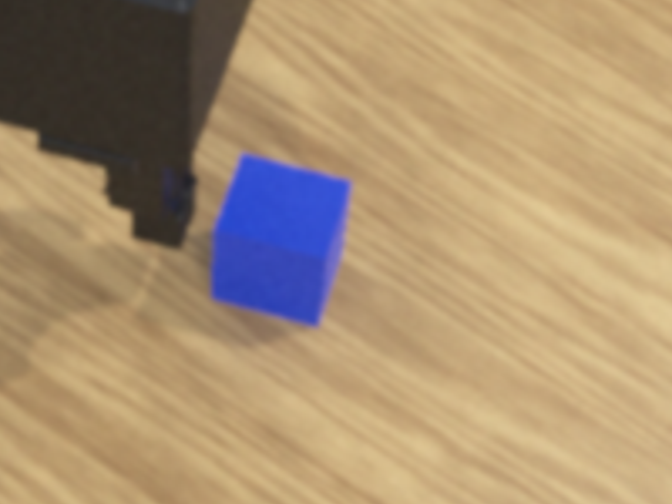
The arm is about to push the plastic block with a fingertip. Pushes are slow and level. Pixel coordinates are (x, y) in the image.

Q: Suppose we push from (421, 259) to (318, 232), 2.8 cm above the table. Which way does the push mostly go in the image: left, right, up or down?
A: left

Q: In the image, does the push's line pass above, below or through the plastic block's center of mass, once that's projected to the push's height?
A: Through it

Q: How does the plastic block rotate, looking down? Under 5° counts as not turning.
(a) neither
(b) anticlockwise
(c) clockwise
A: a
